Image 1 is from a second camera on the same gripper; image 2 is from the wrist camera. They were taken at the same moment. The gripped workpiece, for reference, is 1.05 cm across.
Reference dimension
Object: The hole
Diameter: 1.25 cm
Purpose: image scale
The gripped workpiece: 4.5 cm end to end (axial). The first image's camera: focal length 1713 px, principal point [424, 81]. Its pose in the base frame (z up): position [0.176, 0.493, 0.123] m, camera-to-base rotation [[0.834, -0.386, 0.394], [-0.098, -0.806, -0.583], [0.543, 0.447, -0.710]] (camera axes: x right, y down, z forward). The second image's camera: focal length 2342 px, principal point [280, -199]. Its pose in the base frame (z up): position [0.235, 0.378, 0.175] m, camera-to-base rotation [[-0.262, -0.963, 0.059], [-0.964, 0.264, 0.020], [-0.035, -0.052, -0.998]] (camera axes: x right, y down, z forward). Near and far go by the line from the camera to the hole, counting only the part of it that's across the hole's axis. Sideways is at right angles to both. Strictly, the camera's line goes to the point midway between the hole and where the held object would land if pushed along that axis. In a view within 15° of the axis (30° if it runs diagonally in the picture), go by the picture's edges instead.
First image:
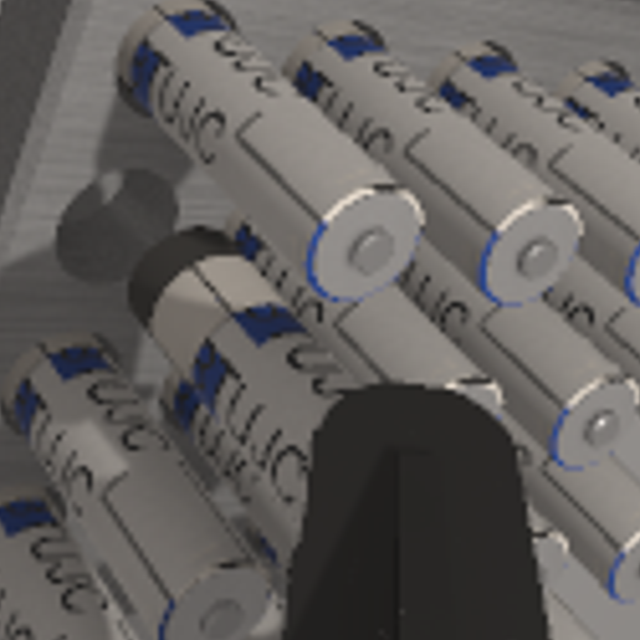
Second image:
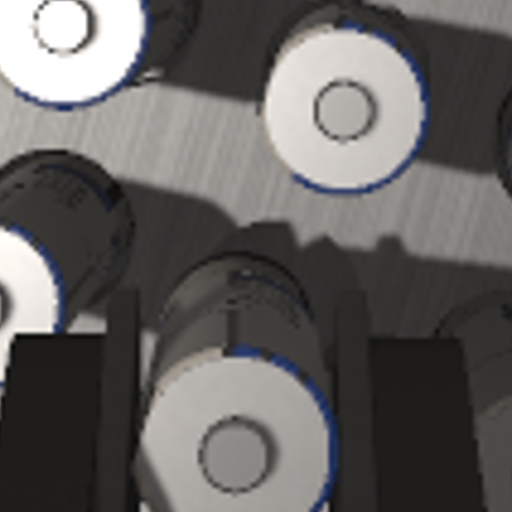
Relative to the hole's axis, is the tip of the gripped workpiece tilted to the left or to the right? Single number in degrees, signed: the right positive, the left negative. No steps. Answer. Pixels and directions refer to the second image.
-3
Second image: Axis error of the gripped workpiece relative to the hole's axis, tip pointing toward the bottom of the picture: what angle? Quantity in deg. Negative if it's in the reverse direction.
2
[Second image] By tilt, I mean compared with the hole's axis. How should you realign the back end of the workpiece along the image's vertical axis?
Tilt it down
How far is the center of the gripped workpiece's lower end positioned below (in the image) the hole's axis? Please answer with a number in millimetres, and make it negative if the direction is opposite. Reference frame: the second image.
-0.3
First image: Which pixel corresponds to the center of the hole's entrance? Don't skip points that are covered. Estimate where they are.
[117, 227]
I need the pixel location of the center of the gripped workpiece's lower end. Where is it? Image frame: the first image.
[179, 273]
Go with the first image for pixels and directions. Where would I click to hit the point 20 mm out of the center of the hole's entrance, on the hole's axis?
[215, 346]
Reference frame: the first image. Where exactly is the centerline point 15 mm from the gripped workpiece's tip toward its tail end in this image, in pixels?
[264, 376]
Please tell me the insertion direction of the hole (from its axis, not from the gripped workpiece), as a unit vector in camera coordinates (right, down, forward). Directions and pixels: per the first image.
[-0.54, -0.45, 0.71]
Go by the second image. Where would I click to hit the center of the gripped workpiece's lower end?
[237, 327]
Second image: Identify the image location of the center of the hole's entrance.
[278, 303]
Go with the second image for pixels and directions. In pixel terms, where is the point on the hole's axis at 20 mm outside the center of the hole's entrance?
[267, 352]
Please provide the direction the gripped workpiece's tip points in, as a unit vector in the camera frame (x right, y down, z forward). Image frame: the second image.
[-0.02, 0.08, 1.00]
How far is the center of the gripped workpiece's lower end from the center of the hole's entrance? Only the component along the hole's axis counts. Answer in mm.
12.1 mm
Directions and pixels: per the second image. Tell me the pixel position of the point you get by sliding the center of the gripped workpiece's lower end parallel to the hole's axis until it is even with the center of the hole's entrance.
[246, 299]
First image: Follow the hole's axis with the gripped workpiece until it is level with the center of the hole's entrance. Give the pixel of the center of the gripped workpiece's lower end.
[122, 204]
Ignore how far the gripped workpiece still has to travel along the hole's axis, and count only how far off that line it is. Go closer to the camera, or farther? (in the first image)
Farther.
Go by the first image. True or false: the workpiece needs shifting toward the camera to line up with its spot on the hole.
False
